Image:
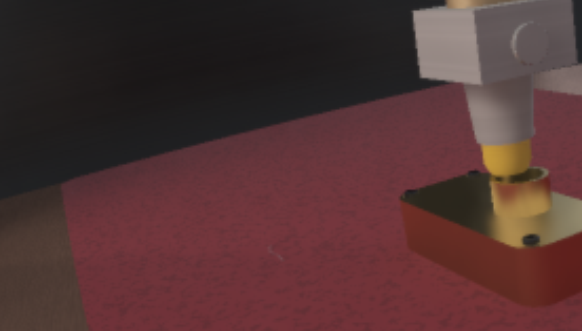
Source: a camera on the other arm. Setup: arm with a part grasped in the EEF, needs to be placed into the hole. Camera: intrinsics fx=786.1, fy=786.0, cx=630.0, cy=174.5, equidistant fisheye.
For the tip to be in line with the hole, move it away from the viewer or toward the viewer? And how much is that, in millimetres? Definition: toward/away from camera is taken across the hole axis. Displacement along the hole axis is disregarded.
Can't tell exactly from this view: somewhere between 12.0 mm toward and 1.0 mm toward. A closer look or another angle would help.
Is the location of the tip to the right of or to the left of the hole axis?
Left
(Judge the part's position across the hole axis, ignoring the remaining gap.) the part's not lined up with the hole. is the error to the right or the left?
to the left
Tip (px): (509,170)
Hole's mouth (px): (519,175)
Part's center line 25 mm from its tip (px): (500,95)
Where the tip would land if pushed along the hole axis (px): (509,172)
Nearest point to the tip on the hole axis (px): (519,173)
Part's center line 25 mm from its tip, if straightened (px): (500,95)
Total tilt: 0°
